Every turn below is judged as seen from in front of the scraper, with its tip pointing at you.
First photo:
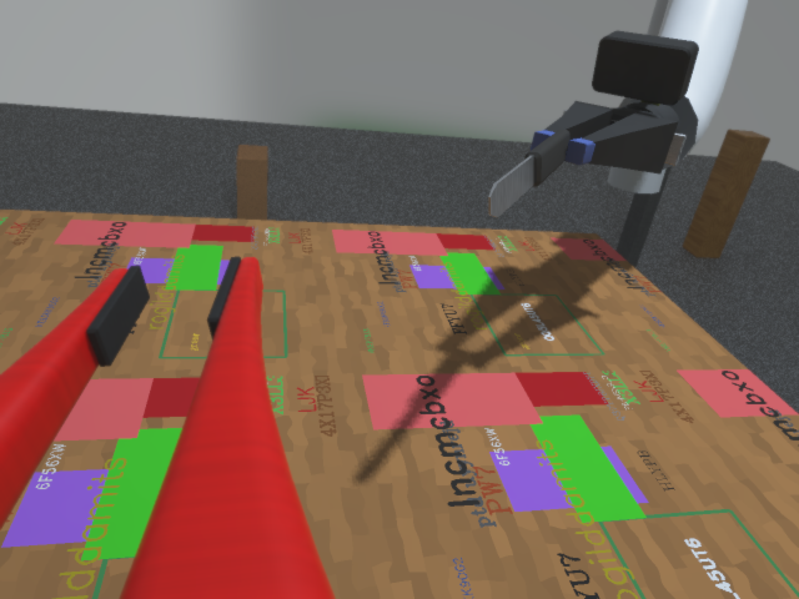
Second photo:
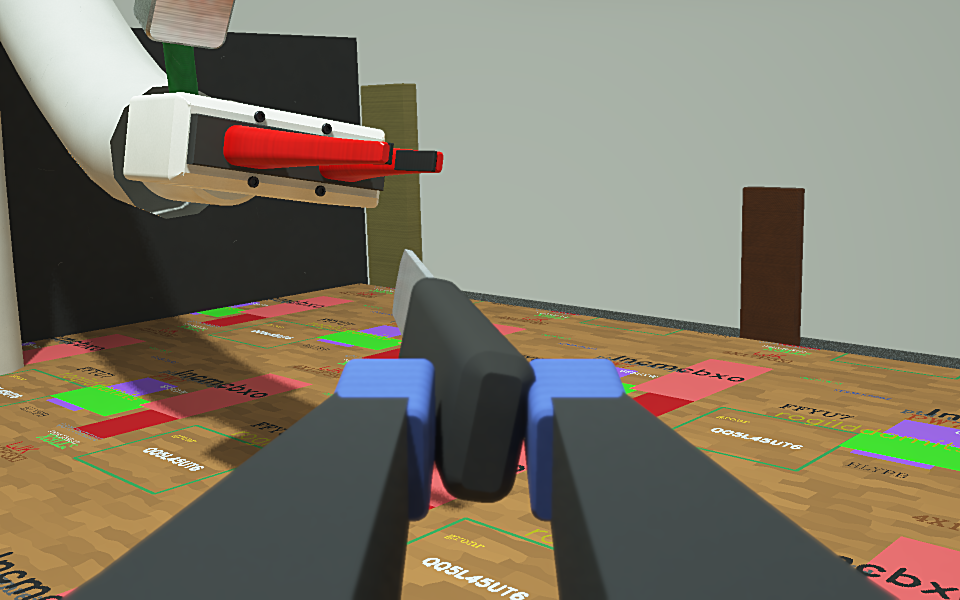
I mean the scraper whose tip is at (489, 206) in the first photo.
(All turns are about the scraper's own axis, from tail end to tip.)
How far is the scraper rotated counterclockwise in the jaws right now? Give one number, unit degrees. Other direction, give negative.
12
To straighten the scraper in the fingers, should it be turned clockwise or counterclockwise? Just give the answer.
clockwise
